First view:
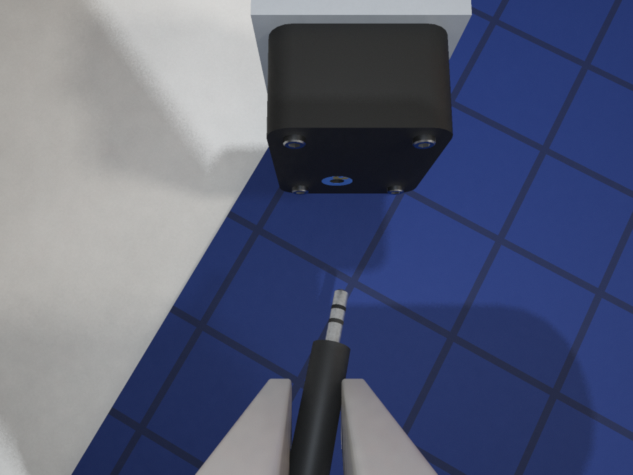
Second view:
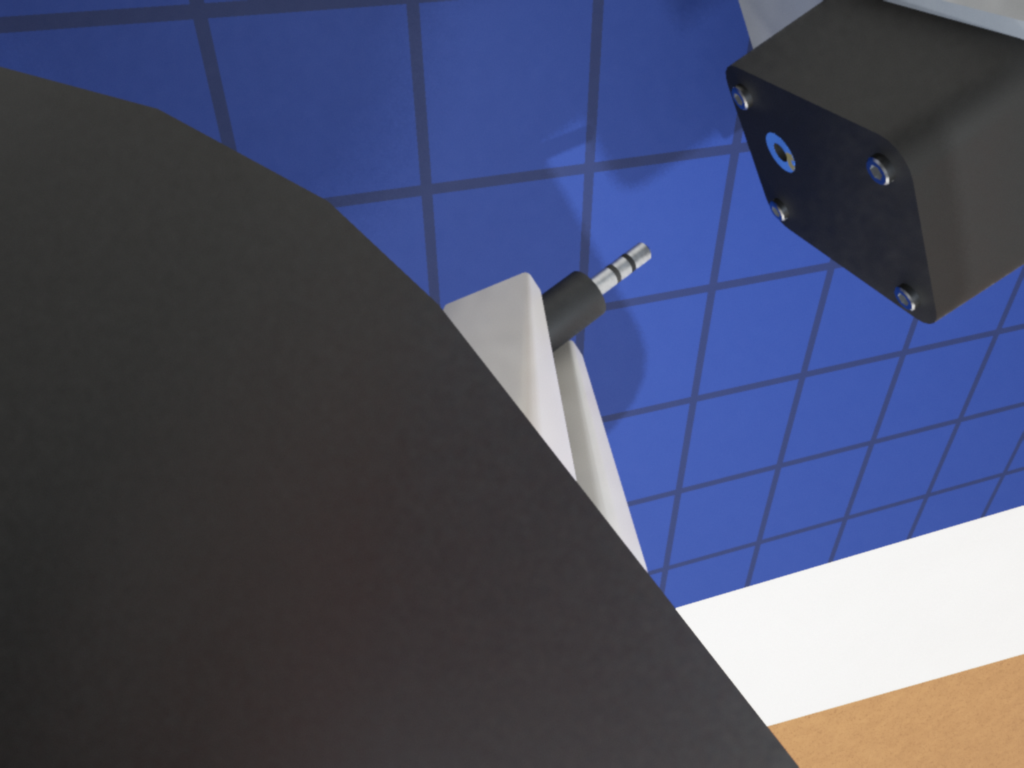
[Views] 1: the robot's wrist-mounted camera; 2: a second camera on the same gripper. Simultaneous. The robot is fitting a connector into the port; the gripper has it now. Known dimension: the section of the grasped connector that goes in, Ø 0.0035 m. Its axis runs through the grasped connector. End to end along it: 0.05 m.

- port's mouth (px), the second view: [780, 152]
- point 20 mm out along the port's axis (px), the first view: [337, 259]
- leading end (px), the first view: [341, 291]
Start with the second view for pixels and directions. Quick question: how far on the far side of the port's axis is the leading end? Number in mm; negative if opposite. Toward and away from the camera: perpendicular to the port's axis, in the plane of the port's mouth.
0.5
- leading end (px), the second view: [645, 249]
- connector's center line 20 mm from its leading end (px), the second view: [561, 312]
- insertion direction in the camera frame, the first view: [0.00, -0.98, 0.18]
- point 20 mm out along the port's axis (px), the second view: [682, 219]
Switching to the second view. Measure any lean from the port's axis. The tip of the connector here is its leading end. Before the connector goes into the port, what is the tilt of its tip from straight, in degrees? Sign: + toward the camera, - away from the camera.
-21.8°
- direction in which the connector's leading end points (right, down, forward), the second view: [0.76, -0.58, 0.30]
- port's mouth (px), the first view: [337, 181]
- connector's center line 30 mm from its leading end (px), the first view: [318, 418]
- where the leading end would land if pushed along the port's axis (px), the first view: [340, 181]
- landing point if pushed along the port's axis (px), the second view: [782, 157]
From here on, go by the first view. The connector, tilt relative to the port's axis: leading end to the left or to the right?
right
